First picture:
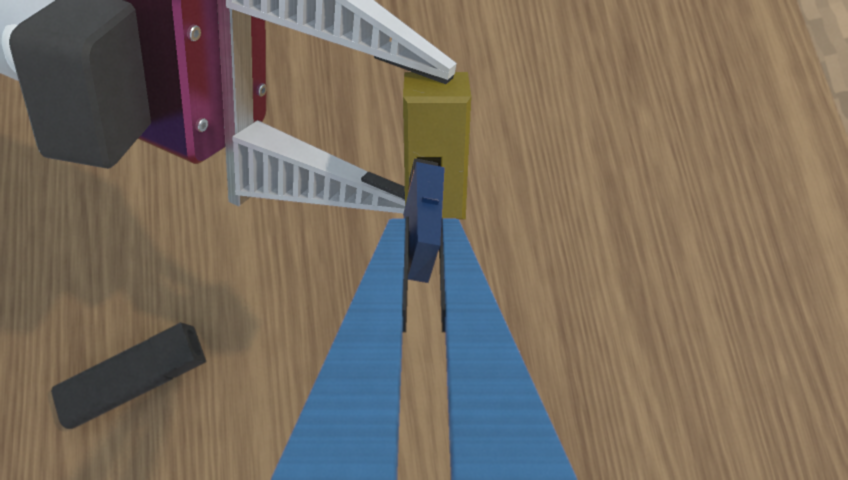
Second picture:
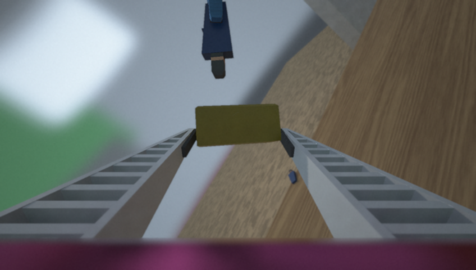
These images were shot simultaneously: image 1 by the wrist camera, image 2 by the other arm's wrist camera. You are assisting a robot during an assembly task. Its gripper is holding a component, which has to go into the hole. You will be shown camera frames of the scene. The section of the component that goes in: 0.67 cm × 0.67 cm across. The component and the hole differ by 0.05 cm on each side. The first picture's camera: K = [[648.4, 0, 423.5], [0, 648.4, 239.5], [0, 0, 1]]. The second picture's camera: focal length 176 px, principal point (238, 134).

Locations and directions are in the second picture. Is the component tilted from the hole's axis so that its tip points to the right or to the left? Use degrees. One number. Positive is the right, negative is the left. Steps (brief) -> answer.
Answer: Tip at (218, 77)
30 mm back along its center line: (217, 25)
If it were straight, that would be at (215, 25)
The difference has a component of 1.4 px to the right
At about 1.78 px/mm, that's 1.4 / 1.78 = 0.8 mm
Its tail end leans asin(0.8 / 30) = 2° that way, so its tip points to the left
Final answer: -2
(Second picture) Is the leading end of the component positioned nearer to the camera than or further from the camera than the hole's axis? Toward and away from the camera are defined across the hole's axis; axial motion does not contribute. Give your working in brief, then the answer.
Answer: The second picture: tip at (218, 77), hole at (238, 107)
The first picture: tip at (423, 167), hole at (429, 168)
Let g be the gap along the axis, d the offset away from the second picture's camera, and s the offset to the right in the second picture
s ≈ -9.8 mm
In the second picture it looks 17.3 mm out along the axis: 0.97 g - 0.24 d - 0.01 s = 17.3
In the first picture it looks -1.6 mm across the axis (right is positive): 0.99 d - 0.13 s = -1.6
Solving: g = 17.0 mm, d = -2.9 mm
Final answer: Nearer
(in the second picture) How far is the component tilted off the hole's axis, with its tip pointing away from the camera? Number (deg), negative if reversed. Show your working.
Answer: Tip at (218, 77)
30 mm back along its center line: (217, 25)
If it were straight, that would be at (215, 25)
The difference has a component of 0.2 px further from the camera
At about 1.27 px/mm, that's 0.2 / 1.27 = 0.2 mm
Its tail end leans asin(0.2 / 30) = 0° that way
Final answer: 0
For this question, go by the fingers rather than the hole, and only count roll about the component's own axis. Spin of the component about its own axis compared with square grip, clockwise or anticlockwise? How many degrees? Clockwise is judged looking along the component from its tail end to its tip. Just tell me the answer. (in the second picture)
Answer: 13 degrees clockwise
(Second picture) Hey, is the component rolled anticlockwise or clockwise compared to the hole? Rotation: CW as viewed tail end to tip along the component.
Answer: Clockwise
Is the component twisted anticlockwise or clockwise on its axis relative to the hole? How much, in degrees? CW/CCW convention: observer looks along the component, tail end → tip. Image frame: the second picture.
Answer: 13 degrees clockwise
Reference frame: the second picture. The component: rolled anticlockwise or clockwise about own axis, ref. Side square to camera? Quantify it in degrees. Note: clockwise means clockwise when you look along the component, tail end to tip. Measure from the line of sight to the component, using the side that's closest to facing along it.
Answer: Hard to tell from this view: probably between 33 degrees clockwise and 5 degrees anticlockwise. I'd look again from closer, or from another side.
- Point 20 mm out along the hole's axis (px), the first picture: (429, 203)
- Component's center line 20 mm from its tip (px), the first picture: (423, 208)
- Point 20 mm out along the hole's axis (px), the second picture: (236, 73)
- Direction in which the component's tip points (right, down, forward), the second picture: [0.04, 0.99, -0.09]
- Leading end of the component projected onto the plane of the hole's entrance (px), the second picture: (220, 107)
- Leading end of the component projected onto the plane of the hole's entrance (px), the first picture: (423, 139)
